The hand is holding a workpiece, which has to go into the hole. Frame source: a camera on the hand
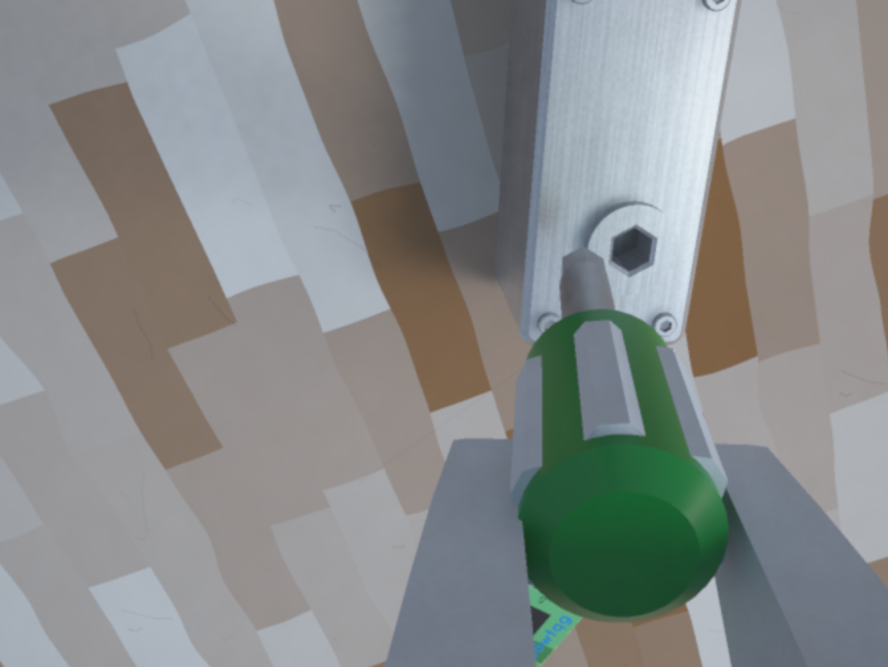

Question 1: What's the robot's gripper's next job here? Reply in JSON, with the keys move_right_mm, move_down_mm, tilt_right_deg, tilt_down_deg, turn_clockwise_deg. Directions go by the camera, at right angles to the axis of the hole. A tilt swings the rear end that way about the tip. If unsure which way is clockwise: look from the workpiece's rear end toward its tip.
{"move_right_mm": 13.4, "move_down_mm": 1.9, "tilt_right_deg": 11, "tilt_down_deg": 2, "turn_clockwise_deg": 2}
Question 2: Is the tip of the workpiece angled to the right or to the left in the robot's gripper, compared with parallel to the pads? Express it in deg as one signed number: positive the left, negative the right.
-4.4
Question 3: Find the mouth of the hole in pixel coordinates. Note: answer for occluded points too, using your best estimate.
[632, 251]
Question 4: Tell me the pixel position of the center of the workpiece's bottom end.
[581, 268]
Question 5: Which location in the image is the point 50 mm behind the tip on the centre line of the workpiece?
[598, 381]
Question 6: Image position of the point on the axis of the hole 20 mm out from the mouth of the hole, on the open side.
[664, 286]
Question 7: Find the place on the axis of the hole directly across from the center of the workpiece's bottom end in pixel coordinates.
[654, 275]
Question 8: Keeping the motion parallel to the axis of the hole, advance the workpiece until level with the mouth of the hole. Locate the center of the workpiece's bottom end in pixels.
[564, 244]
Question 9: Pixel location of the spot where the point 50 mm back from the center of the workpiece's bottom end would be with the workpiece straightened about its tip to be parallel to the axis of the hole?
[670, 394]
